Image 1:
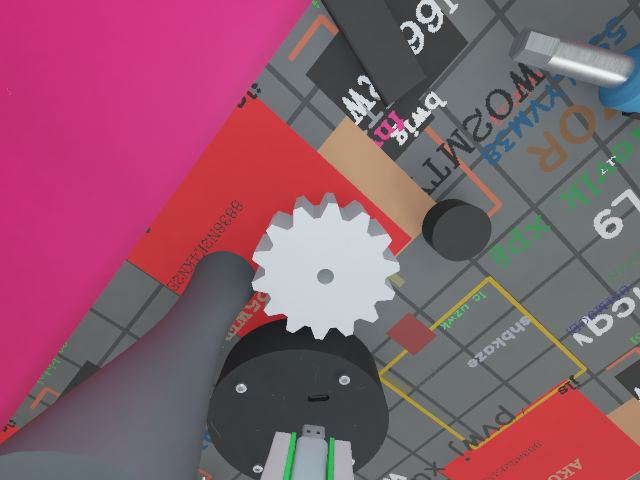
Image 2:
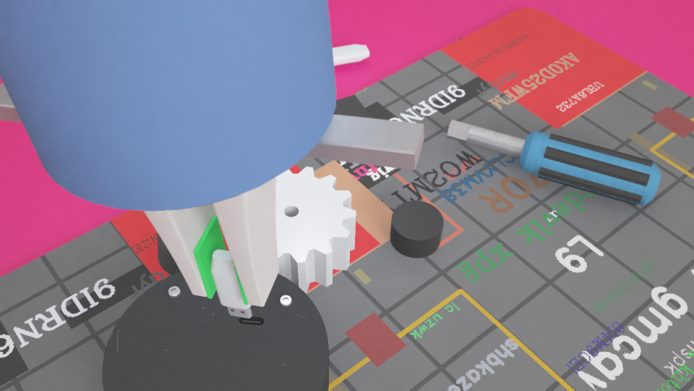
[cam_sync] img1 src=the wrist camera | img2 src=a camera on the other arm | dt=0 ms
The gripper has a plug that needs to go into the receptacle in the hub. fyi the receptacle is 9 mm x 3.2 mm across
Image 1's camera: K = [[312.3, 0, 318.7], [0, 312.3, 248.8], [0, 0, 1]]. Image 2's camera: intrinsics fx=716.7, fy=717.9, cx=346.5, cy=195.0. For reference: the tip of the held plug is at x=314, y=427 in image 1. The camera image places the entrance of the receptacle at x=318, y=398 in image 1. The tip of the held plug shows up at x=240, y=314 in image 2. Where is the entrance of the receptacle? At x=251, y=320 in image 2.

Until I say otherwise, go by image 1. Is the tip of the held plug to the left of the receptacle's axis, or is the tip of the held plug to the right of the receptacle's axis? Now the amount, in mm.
Left, 1.8 mm

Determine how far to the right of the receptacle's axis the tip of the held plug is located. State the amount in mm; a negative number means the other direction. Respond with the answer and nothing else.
-1.8

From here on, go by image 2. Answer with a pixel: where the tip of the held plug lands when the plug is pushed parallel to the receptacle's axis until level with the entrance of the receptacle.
x=243, y=330

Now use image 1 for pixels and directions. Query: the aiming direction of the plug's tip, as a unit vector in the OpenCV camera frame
[0.08, -0.28, 0.96]

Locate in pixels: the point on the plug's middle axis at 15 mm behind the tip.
x=309, y=464

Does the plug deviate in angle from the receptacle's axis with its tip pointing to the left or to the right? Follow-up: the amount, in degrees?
Right, 5 degrees

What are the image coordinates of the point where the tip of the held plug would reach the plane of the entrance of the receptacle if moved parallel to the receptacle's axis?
x=313, y=406

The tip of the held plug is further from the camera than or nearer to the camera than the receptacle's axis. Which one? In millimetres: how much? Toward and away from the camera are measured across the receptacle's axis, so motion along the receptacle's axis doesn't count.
Further, 4.2 mm

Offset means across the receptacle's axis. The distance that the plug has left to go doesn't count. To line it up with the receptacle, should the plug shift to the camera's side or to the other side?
the camera's side

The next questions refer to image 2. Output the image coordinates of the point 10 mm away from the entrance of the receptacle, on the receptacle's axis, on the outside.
x=248, y=304

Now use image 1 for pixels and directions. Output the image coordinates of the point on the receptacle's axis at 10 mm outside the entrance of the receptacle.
x=318, y=419

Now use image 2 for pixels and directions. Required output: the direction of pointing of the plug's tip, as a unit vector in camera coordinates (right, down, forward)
[0.07, 0.73, 0.69]

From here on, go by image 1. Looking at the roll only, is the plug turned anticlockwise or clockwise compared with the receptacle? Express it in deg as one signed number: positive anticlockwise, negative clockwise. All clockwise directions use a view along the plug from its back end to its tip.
-10

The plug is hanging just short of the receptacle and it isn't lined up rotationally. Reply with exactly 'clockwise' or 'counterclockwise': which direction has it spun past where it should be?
clockwise

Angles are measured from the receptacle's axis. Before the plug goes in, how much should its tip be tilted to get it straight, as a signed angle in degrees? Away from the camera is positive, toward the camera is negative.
-3°

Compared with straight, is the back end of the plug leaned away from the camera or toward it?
Toward the camera

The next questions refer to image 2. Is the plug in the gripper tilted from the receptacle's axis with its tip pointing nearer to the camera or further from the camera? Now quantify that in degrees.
Nearer, 5 degrees

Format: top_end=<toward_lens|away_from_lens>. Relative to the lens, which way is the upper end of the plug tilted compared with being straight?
top_end=away_from_lens

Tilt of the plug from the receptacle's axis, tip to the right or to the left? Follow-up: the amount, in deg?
Right, 4 degrees
